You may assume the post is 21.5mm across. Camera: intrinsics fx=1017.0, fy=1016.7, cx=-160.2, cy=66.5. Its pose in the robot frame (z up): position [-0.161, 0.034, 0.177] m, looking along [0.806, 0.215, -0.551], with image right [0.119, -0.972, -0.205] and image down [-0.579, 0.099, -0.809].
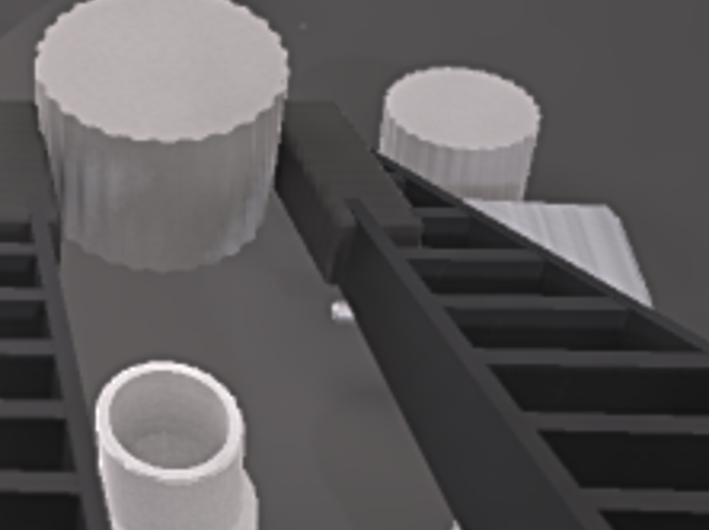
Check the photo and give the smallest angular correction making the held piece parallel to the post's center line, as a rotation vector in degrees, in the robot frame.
[-3, 5, 0]

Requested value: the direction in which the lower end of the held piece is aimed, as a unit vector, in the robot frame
[0.08, 0.05, -1.00]

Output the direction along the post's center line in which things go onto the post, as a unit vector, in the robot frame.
[0.00, 0.00, -1.00]

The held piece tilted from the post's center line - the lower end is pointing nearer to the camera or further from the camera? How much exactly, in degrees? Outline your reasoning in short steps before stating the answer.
Lower end at x=152, y=186
20 mm back along its center line: x=157, y=71
If it were straight, that would be at x=147, y=63
The difference has a component of 7.6 px nearer to the camera
At about 4.85 px/mm, that's 7.6 / 4.85 = 1.6 mm
Its rear end leans asin(1.6 / 20) = 5° that way, so its lower end points further from the camera
So: Further, 5°

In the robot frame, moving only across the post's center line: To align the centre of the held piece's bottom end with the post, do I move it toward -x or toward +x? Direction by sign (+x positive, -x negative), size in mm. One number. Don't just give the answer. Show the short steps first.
Move to the right ≈ 0.6 mm, along [-0.10, -1.00, 0.00]
Move further from the camera ≈ -4.7 mm, along [1.00, -0.10, 0.00]
x: 0.6 × -0.1 + -4.7 × 1.0 = -4.8 mm
So: -4.8

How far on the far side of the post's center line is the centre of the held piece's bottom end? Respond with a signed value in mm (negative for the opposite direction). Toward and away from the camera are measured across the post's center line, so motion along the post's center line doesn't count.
4.7

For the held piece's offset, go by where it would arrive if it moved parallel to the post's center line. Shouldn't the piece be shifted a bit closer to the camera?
Yes

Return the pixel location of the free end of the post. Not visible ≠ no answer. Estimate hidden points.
x=167, y=417

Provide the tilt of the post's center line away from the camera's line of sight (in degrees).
36°

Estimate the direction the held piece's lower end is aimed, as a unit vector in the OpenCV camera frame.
[0.17, 0.76, 0.63]

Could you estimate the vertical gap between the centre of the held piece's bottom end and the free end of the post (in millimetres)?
43.1 mm

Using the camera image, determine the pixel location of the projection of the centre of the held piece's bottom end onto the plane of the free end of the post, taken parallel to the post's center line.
x=162, y=392
